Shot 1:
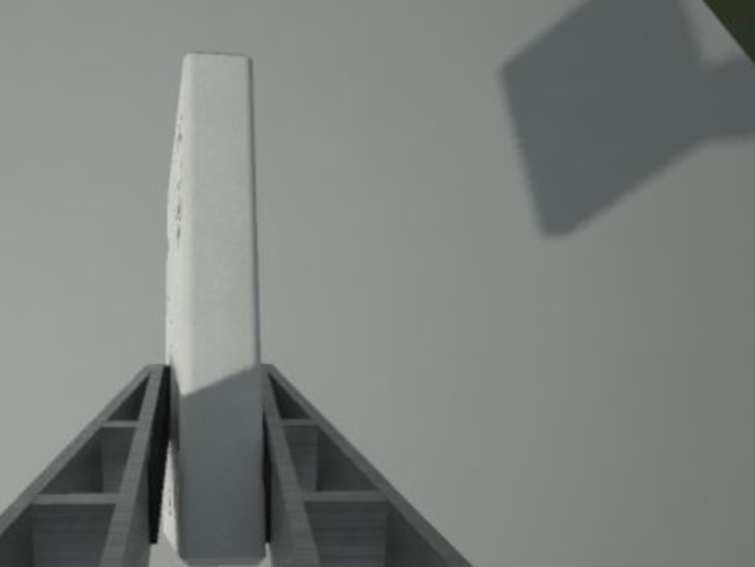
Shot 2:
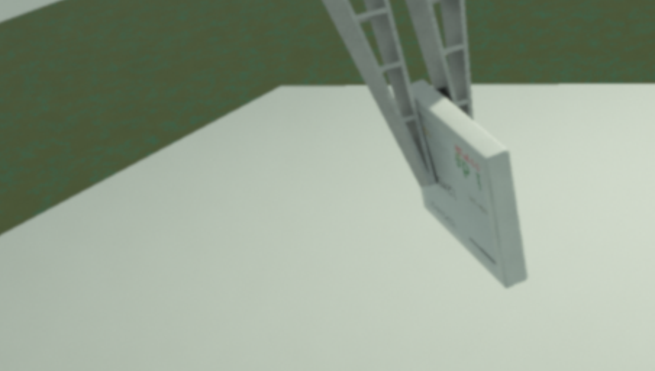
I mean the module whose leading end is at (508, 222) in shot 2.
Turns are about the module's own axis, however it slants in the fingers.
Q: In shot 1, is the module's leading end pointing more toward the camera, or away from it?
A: away
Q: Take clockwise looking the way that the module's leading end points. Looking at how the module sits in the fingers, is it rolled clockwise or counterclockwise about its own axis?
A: clockwise
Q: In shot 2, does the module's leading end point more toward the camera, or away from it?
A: toward
